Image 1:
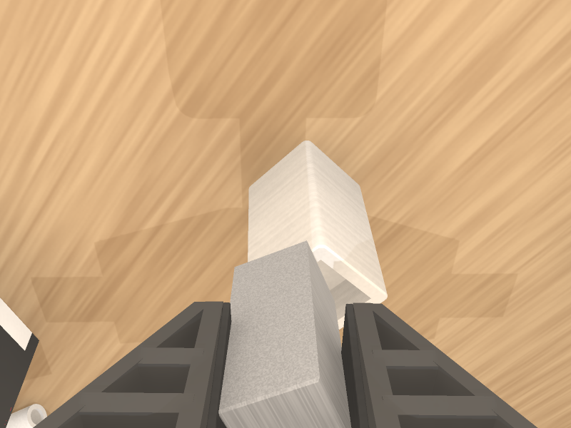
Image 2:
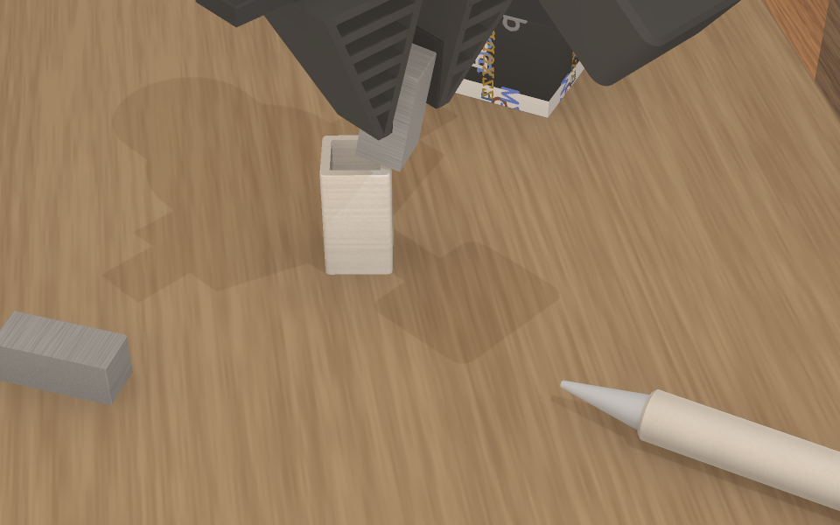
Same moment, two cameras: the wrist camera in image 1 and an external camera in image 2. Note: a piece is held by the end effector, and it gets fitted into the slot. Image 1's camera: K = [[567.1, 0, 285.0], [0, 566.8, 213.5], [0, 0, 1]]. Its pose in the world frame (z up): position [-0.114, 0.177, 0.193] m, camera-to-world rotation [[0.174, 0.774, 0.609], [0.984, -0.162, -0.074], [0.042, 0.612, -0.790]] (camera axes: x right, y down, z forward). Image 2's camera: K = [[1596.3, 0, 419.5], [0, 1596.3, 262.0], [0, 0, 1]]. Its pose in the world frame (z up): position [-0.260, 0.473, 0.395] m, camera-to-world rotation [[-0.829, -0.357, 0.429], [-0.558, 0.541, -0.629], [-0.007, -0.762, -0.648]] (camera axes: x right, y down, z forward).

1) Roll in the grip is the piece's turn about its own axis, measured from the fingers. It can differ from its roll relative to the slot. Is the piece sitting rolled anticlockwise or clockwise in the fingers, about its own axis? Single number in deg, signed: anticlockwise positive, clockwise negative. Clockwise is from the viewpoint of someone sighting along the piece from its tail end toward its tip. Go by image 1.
23
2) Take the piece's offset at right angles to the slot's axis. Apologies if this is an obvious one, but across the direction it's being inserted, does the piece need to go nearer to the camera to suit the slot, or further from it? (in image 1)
further
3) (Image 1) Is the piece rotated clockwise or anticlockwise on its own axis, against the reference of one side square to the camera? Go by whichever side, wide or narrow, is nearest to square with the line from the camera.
Anticlockwise
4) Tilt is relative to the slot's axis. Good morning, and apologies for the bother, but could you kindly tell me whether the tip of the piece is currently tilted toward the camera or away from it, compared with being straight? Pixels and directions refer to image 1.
Away
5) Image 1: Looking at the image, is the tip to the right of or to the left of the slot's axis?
Left
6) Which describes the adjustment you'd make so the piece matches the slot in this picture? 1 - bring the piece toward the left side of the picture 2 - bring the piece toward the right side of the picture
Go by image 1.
2
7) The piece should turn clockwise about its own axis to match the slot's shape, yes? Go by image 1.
No
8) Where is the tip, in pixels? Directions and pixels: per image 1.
[285, 283]
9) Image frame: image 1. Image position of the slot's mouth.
[317, 299]
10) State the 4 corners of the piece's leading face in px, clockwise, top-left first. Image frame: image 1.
[234, 265], [306, 239], [334, 299], [265, 323]
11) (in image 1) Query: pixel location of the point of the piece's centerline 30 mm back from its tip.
[287, 403]
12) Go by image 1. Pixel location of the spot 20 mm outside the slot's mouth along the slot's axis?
[328, 386]
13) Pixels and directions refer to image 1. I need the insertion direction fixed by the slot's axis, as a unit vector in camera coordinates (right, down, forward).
[-0.04, -0.61, 0.79]
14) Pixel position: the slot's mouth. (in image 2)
[355, 154]
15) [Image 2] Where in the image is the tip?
[386, 149]
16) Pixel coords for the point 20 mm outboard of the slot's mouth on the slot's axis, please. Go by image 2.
[353, 98]
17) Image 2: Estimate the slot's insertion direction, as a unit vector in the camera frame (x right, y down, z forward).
[0.01, 0.76, 0.65]
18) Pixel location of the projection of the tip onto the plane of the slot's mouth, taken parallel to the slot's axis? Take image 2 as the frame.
[386, 154]
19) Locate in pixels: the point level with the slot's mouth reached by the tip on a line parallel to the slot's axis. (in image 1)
[285, 276]
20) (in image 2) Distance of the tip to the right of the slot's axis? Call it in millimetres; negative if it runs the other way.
9.1
